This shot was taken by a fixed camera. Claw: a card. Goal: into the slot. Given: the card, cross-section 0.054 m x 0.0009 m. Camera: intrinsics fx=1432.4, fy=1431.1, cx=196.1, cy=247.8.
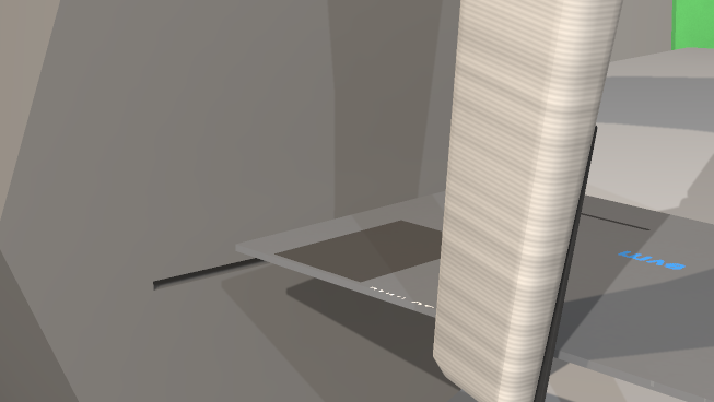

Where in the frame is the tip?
(379, 210)
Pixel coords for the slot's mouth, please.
(313, 248)
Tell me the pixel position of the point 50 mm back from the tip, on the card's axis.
(711, 300)
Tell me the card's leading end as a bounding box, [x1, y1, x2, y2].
[242, 177, 496, 248]
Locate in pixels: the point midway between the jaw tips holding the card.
(696, 336)
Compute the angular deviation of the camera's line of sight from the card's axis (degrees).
50°
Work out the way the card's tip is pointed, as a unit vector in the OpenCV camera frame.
[-0.65, -0.22, 0.72]
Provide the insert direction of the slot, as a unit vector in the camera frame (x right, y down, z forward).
[-0.56, -0.17, 0.81]
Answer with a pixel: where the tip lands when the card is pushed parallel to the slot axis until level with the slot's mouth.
(334, 199)
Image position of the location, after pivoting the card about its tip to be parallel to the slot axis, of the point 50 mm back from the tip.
(683, 279)
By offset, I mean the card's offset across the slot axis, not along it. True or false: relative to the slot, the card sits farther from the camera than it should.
True
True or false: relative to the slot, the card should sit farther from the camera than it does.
False
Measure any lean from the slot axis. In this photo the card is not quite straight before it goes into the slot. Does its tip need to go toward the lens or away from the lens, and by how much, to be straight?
Away from the lens, 8°
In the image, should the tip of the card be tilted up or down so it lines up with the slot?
down
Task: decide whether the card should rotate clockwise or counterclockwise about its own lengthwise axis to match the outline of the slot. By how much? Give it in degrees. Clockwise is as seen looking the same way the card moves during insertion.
counterclockwise, 1°
